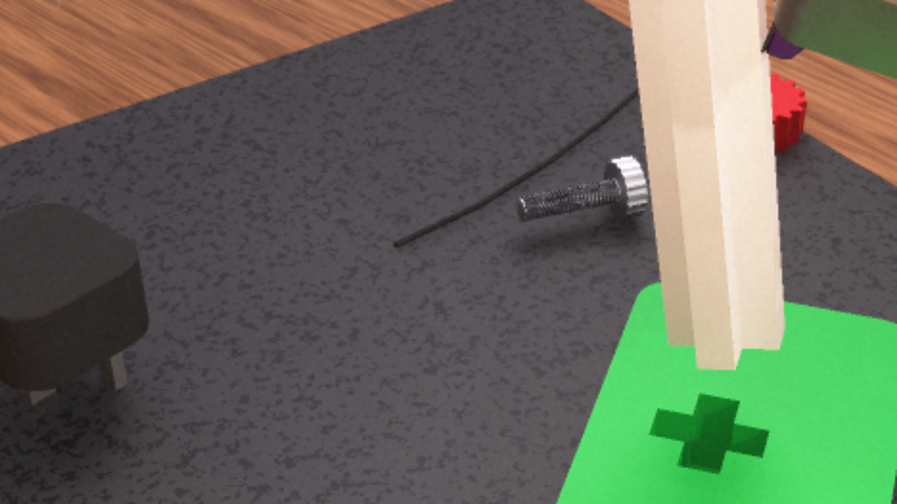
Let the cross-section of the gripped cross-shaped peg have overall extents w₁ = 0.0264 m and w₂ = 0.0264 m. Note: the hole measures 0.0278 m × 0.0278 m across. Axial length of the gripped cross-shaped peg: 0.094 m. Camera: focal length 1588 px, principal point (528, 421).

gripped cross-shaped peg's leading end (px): (726, 336)
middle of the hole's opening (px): (709, 432)
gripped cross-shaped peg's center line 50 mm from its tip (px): (710, 148)
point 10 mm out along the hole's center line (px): (713, 401)
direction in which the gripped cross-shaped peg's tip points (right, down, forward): [0.15, 0.79, 0.60]
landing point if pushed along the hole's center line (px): (717, 407)
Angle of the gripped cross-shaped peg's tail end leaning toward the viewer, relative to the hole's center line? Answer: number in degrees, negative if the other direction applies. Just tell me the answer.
-2
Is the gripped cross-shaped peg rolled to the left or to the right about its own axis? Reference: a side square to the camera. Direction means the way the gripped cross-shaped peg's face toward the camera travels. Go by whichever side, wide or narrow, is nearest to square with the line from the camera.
left
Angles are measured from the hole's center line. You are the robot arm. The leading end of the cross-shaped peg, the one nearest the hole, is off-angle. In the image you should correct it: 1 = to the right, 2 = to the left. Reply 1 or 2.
2
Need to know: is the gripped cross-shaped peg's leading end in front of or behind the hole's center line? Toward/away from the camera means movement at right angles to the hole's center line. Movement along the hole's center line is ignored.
behind
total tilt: 11°
